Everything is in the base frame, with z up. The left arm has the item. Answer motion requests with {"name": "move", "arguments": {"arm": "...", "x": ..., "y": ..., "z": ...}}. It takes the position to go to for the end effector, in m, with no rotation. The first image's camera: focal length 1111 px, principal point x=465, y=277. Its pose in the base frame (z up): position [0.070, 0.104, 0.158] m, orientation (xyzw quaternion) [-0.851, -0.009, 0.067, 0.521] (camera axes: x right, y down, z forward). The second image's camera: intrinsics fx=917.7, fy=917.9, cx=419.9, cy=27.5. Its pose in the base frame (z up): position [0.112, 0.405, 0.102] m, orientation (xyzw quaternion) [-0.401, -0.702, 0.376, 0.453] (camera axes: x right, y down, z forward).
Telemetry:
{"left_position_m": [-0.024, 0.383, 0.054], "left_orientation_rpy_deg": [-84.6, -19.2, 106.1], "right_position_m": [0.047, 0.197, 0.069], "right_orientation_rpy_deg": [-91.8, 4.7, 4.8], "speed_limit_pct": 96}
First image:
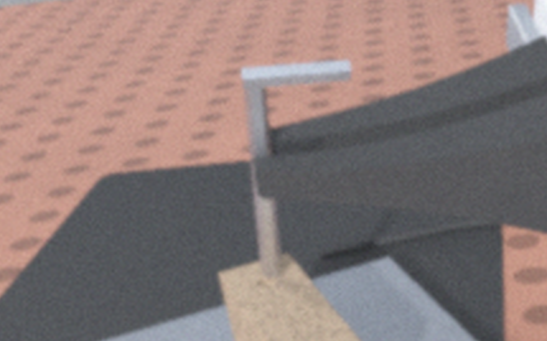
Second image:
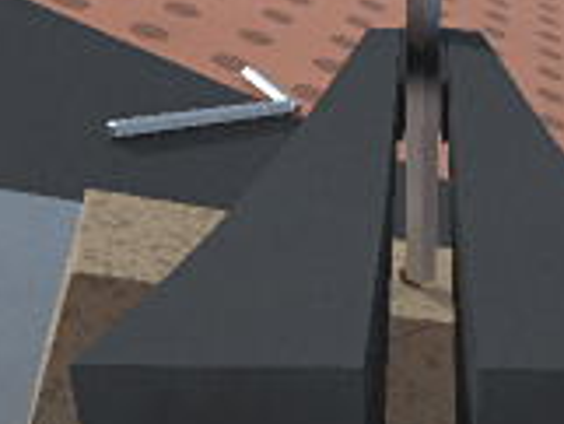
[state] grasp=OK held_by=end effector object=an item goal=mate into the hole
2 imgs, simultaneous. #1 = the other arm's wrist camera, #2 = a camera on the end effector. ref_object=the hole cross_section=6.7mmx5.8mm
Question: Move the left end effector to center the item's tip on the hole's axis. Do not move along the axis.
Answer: {"name": "move", "arguments": {"arm": "left", "x": -0.025, "y": 0.382, "z": 0.054}}

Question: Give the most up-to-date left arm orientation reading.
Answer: [-84.6, -19.2, 106.1]
